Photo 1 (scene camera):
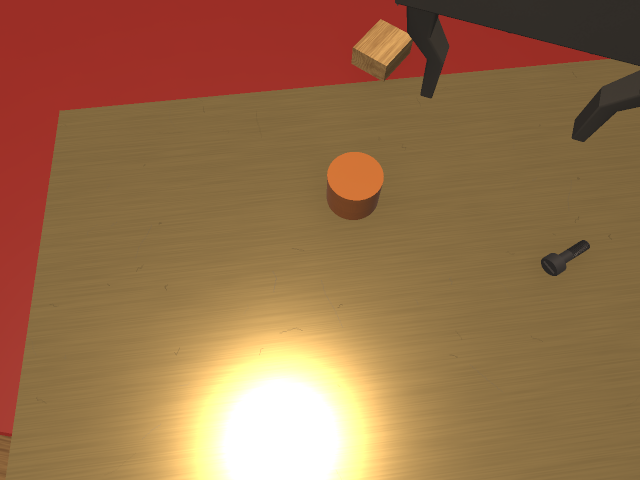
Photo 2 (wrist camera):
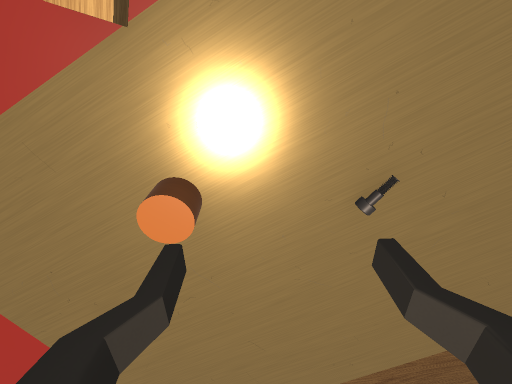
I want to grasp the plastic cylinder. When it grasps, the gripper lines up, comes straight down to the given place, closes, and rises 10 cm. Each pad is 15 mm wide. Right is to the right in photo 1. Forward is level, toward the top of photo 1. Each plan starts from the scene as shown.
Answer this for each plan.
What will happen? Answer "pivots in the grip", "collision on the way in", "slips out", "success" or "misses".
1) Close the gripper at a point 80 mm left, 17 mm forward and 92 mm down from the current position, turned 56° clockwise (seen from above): success
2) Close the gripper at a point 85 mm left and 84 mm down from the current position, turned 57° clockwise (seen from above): success
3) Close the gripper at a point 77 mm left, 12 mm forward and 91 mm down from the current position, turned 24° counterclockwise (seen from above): success
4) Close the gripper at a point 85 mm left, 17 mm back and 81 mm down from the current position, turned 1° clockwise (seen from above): slips out
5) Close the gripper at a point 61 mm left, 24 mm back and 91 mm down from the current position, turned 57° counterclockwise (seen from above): misses
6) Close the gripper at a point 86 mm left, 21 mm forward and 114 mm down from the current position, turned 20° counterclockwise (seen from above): collision on the way in
